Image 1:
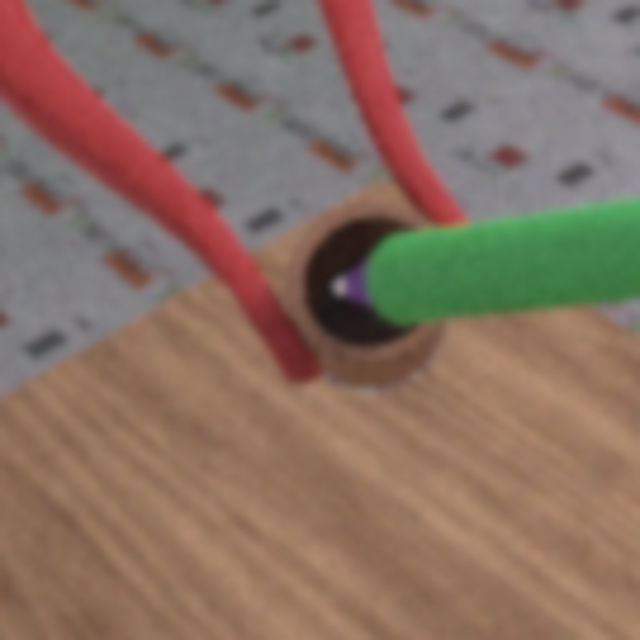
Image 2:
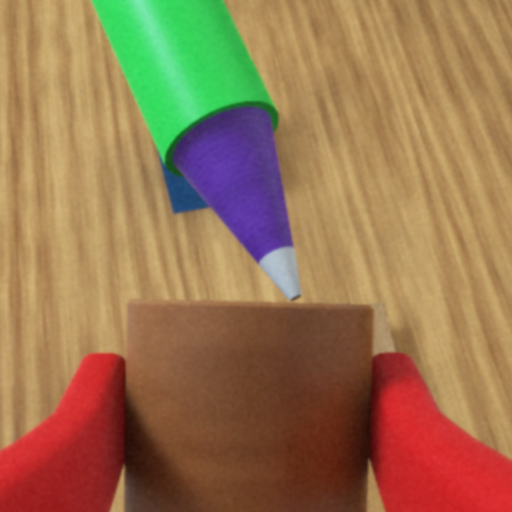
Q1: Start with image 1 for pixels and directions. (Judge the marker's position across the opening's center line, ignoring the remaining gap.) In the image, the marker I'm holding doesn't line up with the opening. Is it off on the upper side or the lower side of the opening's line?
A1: lower

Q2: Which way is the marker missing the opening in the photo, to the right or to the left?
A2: It's missing it to the left.

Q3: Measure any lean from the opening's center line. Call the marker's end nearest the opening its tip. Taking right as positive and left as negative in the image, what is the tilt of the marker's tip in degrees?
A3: -32°

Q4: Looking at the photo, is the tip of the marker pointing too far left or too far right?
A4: It's pointing too far left.

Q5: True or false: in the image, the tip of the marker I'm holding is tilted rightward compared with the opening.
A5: False
